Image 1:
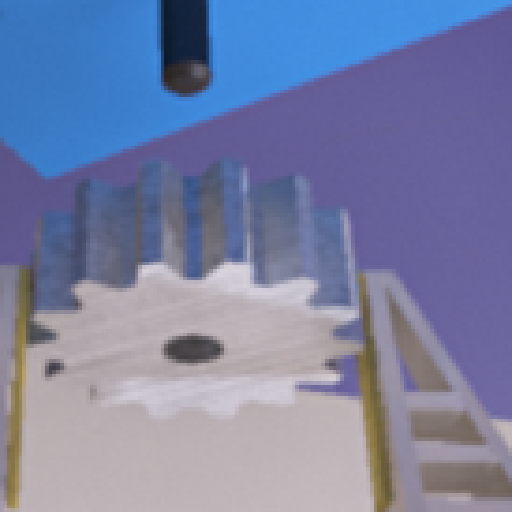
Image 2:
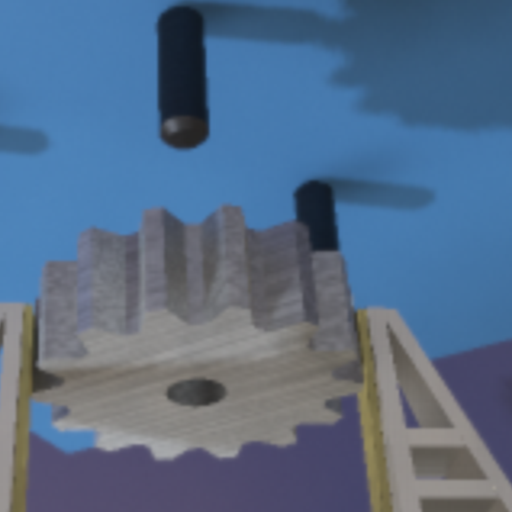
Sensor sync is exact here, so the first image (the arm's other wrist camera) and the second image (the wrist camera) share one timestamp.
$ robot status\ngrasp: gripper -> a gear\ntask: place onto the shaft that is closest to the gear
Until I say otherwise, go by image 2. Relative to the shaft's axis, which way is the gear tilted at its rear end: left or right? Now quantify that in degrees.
0°

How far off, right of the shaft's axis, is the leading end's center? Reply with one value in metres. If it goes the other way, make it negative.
+0.0002

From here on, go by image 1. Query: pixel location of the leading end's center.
(190, 252)

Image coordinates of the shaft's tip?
(186, 86)

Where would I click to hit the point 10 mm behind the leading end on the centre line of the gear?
(192, 329)

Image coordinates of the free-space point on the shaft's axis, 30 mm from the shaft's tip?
(193, 291)

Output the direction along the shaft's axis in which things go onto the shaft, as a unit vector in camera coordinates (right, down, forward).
[0.01, -0.85, 0.53]

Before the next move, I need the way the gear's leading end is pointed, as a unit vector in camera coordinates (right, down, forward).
[0.02, -0.85, 0.53]

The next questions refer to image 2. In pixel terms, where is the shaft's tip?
(184, 139)

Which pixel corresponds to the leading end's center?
(192, 297)

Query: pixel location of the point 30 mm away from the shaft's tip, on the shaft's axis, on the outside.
(192, 341)

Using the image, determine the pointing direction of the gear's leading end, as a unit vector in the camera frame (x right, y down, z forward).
[0.00, -0.85, 0.53]

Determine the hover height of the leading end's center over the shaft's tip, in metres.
0.0245

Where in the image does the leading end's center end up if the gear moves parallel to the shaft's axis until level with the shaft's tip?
(186, 136)

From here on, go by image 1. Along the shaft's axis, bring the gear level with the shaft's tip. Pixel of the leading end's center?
(185, 89)
